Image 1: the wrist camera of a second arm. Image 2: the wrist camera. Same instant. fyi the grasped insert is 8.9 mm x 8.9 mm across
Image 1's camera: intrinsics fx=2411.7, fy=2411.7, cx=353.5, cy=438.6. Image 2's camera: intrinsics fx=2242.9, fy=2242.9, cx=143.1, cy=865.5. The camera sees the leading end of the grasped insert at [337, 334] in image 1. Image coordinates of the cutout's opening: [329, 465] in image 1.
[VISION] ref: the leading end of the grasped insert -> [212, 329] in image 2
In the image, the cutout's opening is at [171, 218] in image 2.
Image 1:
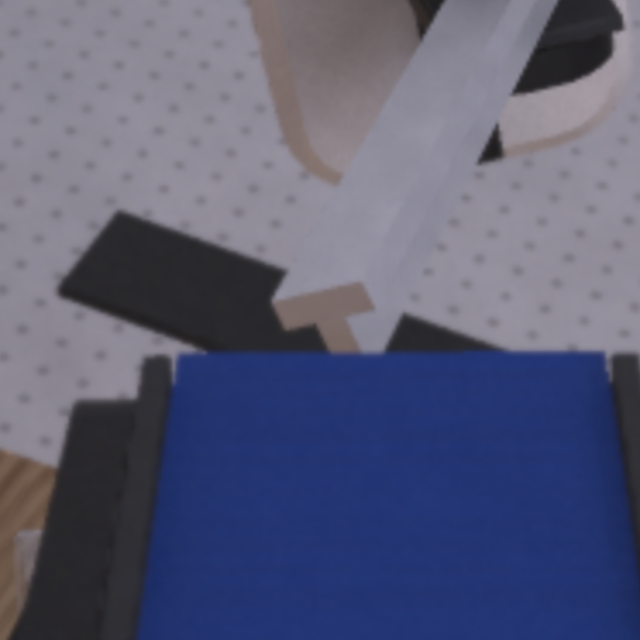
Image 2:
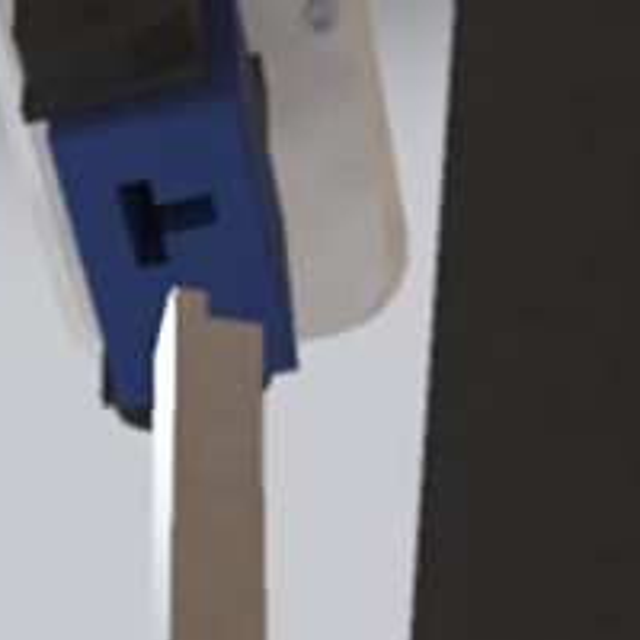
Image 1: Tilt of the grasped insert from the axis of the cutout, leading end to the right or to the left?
left
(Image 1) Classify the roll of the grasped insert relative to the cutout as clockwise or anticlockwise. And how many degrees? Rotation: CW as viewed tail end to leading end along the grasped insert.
clockwise, 23 deg
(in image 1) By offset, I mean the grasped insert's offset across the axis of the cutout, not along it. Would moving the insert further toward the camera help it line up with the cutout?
Yes
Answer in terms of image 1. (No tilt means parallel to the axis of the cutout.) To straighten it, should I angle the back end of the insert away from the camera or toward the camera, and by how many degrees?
Away from the camera, 6 degrees
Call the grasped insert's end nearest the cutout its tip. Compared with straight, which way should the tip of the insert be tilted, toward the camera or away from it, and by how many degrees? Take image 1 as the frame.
Toward the camera, 6°
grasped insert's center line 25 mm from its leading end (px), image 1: [415, 185]
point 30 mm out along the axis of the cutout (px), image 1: [335, 273]
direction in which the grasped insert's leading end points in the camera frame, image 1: [-0.29, 0.59, -0.75]
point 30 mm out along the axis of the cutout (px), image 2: [172, 357]
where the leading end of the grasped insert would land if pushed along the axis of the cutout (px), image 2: [207, 211]
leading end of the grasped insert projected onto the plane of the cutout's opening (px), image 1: [331, 507]
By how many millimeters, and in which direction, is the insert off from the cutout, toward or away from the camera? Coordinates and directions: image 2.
0.6 mm toward the camera
